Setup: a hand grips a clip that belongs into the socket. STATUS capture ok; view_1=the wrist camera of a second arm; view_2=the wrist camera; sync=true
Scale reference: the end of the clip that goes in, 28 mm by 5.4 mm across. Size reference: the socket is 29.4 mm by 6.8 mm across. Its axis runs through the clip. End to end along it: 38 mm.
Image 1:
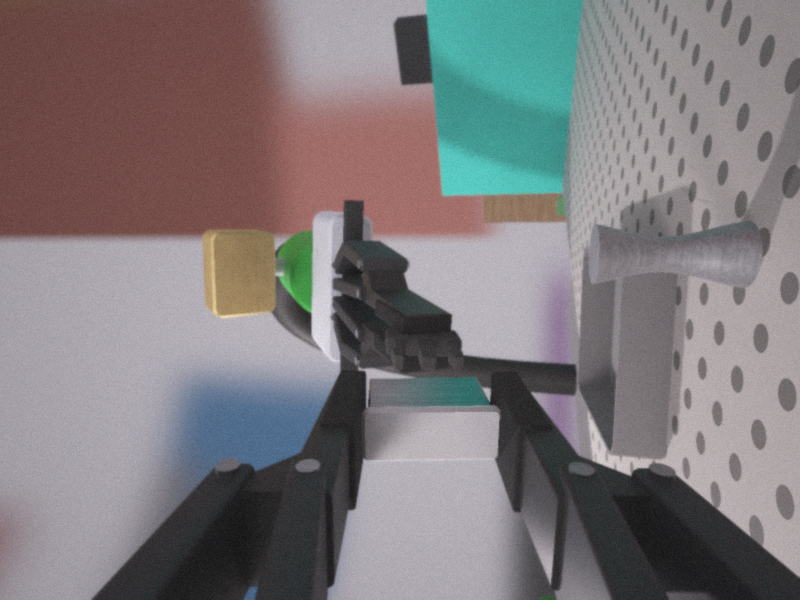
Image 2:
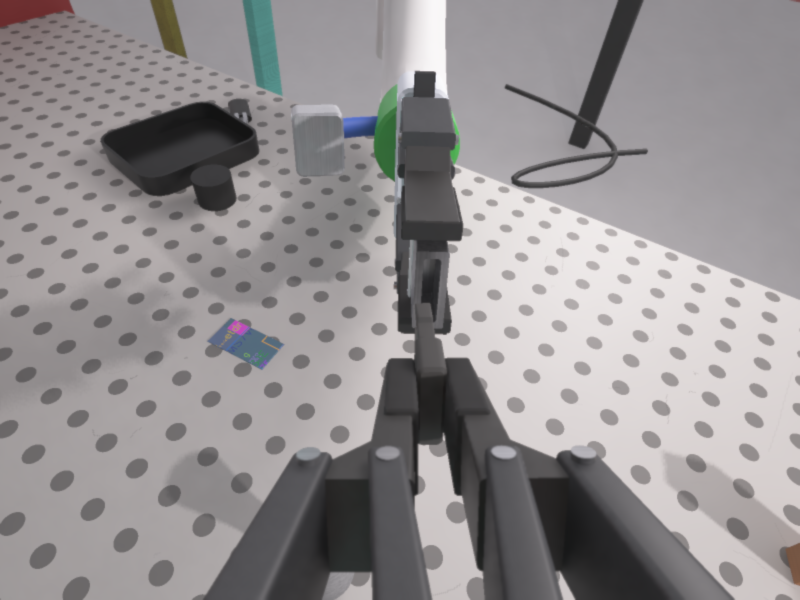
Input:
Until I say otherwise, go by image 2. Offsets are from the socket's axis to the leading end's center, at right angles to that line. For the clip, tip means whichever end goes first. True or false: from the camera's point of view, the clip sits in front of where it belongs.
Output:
False
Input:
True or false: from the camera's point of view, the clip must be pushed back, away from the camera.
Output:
False
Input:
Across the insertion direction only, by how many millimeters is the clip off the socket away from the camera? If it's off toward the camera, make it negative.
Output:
+3.6 mm
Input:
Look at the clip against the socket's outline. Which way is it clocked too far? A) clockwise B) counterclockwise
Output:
B
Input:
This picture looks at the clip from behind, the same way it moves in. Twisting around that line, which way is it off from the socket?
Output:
Counterclockwise.
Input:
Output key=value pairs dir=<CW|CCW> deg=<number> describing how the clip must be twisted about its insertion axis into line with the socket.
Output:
dir=CW deg=2
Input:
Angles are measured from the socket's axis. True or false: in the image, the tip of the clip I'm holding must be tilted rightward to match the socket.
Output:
True
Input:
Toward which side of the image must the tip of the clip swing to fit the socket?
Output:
Right
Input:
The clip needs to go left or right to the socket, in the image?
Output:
Right
